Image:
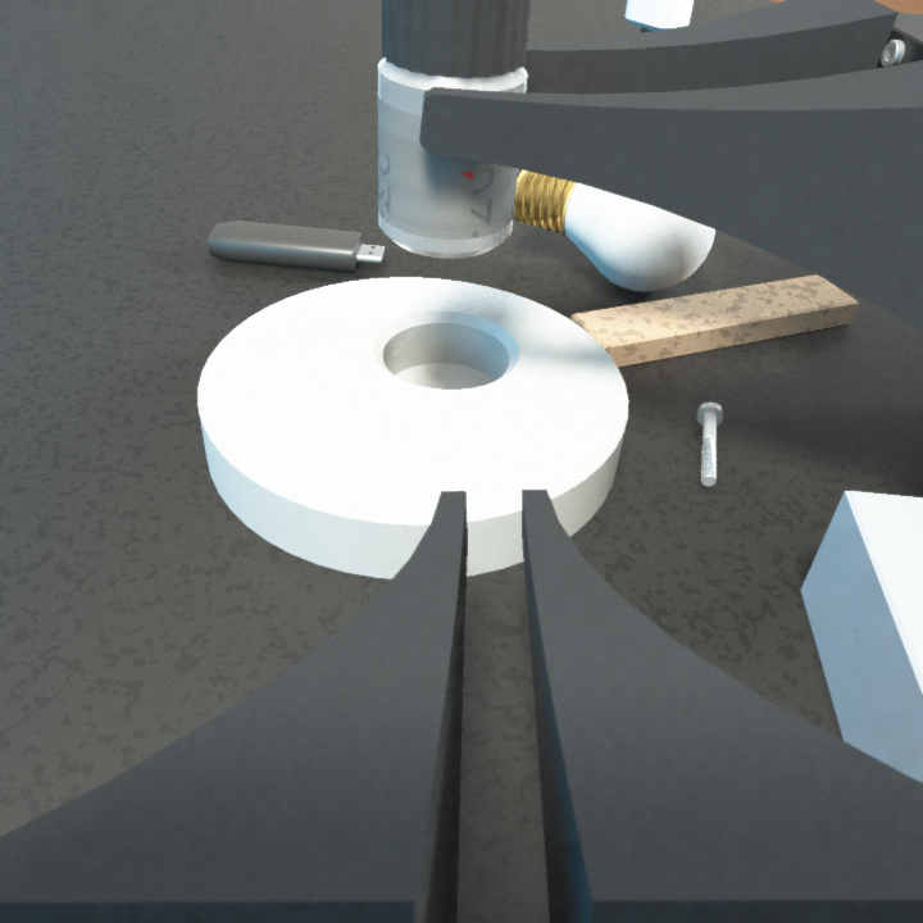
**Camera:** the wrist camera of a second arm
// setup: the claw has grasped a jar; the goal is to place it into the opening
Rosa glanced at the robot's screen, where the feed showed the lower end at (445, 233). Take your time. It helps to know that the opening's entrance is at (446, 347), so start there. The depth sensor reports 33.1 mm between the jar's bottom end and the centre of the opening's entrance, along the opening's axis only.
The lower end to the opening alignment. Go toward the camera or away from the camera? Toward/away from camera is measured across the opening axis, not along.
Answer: away
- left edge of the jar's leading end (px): (389, 229)
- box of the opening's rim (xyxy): [382, 315, 510, 384]
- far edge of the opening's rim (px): (448, 315)
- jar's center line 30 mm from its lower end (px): (453, 57)
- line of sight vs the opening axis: 58°
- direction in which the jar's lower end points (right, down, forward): [-0.06, 0.77, 0.64]
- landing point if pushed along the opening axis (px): (438, 383)
